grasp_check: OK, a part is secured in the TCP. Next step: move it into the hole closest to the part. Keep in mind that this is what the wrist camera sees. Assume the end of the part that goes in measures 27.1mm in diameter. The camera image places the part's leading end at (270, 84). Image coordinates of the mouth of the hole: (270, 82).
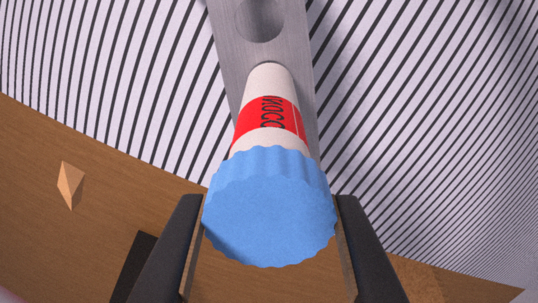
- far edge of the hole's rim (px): (270, 104)
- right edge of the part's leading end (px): (290, 84)
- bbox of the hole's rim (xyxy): [246, 60, 293, 104]
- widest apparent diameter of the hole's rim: 47 px
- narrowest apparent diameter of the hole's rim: 44 px
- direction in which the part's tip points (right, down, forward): [0.01, -0.54, 0.84]
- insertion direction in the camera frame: [0.01, -0.54, 0.84]
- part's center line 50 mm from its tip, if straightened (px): (270, 121)
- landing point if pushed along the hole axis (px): (270, 83)

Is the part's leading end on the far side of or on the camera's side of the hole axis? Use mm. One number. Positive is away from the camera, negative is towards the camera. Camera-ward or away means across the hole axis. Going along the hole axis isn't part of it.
0.1

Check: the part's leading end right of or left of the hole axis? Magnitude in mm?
0.0 mm

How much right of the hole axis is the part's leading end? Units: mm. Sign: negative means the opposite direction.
0.0

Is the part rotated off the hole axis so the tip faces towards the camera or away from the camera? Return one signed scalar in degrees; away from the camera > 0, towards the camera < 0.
0
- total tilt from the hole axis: 0°
